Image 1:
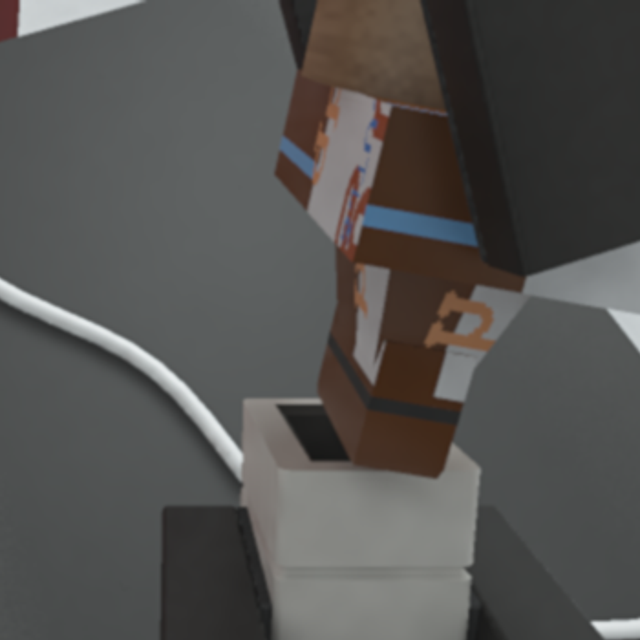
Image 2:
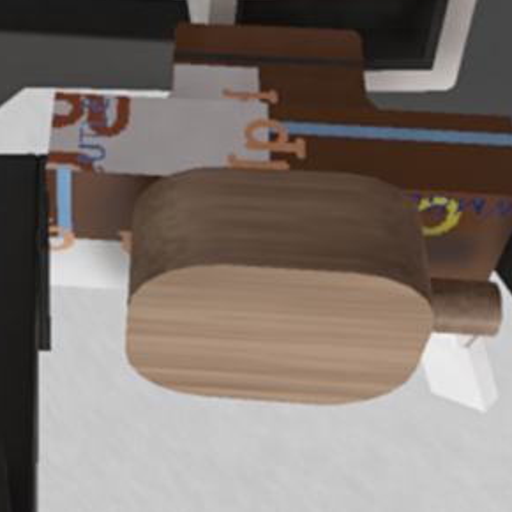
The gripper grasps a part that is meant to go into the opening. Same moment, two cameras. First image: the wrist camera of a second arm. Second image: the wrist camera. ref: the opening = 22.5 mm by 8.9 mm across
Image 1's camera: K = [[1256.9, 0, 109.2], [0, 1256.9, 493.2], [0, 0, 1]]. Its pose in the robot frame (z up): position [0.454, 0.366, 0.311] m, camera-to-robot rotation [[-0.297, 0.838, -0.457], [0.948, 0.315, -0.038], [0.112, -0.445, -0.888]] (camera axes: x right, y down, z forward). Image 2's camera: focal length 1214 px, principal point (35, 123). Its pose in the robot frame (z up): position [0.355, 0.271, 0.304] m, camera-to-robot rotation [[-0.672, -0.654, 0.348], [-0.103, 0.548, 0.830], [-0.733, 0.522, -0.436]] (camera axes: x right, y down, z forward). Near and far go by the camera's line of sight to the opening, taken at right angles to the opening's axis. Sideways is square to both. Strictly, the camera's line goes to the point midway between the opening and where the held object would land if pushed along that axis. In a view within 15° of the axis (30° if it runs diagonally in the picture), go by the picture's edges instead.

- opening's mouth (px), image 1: (348, 430)
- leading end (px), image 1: (372, 433)
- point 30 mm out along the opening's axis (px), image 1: (365, 100)
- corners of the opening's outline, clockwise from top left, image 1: (285, 406), (371, 406), (423, 458), (320, 458)
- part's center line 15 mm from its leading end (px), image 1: (417, 266)
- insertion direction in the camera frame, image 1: [0.00, 0.96, 0.27]
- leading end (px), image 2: (263, 47)
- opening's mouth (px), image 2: (337, 34)
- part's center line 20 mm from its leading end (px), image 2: (268, 182)
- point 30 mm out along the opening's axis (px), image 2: (395, 210)
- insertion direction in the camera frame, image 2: [0.00, -0.64, 0.77]
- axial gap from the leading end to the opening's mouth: 1.7 mm
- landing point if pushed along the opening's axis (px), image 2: (261, 38)
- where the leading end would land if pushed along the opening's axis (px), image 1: (371, 452)
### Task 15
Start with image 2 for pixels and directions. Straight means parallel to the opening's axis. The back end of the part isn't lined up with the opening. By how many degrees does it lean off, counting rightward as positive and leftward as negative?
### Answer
-8.7°
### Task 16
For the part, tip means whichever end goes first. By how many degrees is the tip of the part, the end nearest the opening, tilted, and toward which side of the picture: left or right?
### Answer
8.7° to the right
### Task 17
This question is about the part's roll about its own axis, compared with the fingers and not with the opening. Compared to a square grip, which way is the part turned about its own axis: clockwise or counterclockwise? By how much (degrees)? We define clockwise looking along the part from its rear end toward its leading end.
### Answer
0.5° counterclockwise
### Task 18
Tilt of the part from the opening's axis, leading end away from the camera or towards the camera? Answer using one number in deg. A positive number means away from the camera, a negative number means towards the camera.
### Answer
-7.7
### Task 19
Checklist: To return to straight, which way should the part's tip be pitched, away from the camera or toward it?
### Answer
The tip should be pitched 7.7° away from the camera.
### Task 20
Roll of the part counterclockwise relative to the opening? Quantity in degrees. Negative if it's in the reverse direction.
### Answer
0.0
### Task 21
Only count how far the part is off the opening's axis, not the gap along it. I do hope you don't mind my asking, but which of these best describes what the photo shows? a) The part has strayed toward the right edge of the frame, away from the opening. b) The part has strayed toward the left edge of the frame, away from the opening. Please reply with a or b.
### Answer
b
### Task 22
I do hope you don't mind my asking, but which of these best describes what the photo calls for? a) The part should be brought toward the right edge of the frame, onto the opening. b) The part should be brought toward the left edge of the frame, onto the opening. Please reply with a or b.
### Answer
a
